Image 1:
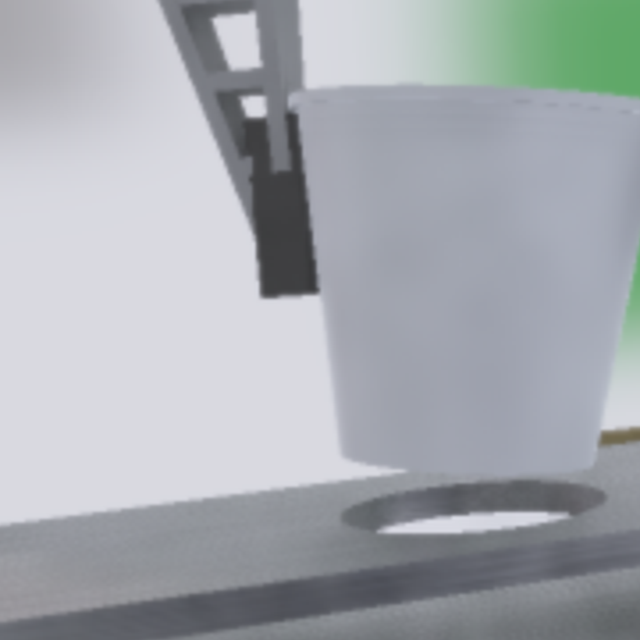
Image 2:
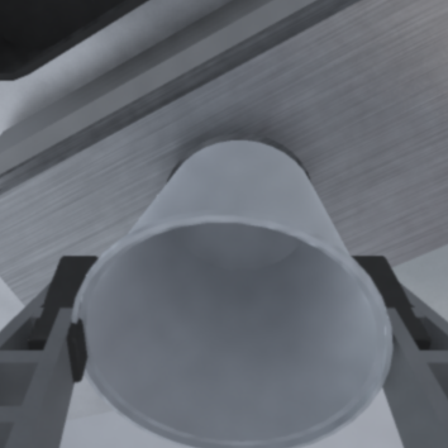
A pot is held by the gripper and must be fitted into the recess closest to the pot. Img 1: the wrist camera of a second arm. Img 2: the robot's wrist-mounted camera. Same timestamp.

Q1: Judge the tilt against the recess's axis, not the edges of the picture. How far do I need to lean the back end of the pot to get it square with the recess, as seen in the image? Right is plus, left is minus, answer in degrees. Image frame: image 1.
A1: -6.9°
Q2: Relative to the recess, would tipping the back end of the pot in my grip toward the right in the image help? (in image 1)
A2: No
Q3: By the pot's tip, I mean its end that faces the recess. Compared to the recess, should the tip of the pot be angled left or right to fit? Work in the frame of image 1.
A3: Right.
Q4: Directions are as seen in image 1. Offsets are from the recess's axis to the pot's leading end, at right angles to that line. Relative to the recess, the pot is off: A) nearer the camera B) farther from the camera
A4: A
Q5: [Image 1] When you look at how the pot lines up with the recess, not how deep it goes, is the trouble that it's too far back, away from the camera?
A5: No
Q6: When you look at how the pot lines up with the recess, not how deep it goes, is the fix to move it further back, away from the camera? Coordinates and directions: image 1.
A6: Yes
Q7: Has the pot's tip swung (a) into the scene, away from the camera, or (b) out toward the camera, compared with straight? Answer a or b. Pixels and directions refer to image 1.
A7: b
